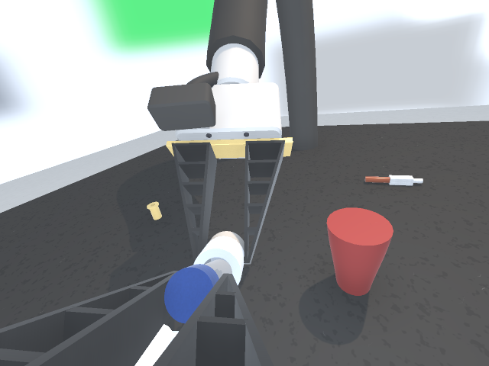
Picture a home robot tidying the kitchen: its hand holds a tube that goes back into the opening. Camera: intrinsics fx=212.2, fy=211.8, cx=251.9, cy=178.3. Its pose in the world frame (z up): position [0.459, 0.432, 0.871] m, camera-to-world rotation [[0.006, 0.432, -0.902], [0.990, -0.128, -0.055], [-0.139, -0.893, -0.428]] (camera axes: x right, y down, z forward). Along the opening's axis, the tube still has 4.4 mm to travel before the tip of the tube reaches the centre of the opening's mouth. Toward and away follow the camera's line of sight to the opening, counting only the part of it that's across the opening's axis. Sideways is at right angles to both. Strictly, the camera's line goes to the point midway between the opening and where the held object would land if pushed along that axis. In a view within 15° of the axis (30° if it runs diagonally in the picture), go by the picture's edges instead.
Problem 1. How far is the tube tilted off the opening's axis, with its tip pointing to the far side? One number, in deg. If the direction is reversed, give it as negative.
15
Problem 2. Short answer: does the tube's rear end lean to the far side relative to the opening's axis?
no
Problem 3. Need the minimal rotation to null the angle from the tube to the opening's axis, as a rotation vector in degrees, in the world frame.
[0, 18, 0]
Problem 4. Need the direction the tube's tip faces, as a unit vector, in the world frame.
[-0.75, -0.01, -0.66]
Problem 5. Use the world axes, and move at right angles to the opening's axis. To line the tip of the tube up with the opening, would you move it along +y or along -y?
-y
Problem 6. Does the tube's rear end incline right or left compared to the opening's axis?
left
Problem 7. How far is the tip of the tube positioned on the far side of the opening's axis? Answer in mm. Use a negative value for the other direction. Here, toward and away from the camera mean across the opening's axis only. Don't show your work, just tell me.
-2.5
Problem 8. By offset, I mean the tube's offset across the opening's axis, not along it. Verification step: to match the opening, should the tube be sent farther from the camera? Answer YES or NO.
YES
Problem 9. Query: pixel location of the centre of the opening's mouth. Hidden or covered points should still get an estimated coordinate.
(216, 272)
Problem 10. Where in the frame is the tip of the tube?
(219, 273)
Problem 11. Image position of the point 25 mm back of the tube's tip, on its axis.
(208, 281)
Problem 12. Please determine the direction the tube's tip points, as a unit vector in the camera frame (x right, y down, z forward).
[0.08, 0.27, 0.96]
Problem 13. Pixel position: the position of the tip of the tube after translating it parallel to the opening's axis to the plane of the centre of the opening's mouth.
(220, 269)
